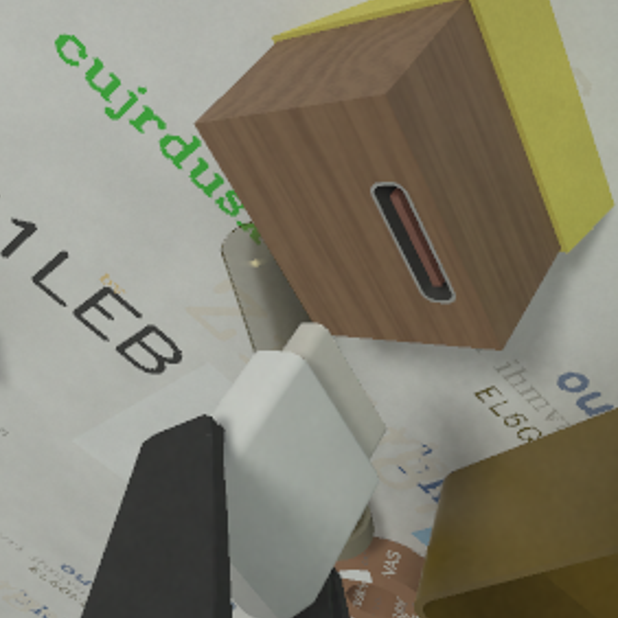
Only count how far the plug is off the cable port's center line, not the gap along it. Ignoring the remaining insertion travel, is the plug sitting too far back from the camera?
Yes.

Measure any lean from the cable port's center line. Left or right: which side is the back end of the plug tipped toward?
Right

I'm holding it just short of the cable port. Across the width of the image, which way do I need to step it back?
To the left.

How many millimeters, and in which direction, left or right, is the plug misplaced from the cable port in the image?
3.4 mm, right

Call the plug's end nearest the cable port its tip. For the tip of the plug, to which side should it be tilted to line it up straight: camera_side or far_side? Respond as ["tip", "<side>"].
["tip", "camera_side"]

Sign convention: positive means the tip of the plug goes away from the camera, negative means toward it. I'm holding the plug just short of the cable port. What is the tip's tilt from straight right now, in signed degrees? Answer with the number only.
2

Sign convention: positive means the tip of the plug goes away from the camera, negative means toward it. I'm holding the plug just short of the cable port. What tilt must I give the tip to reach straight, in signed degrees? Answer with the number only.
-2
